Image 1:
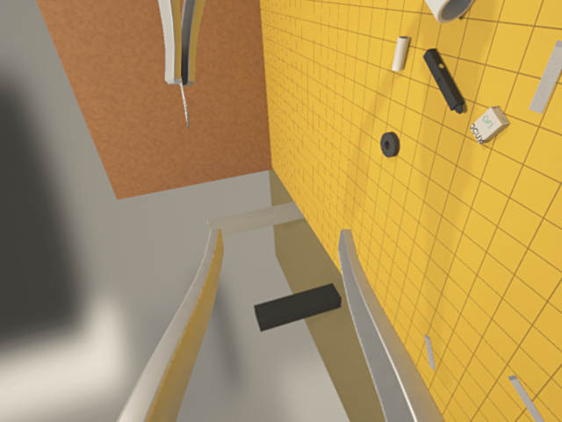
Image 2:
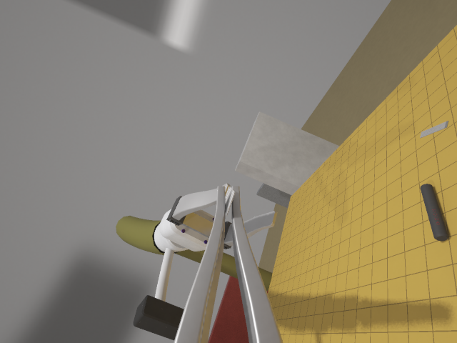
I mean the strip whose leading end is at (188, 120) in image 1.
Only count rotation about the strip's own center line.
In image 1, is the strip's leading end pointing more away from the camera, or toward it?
Toward

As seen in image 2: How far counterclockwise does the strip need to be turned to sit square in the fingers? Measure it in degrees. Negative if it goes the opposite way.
+20
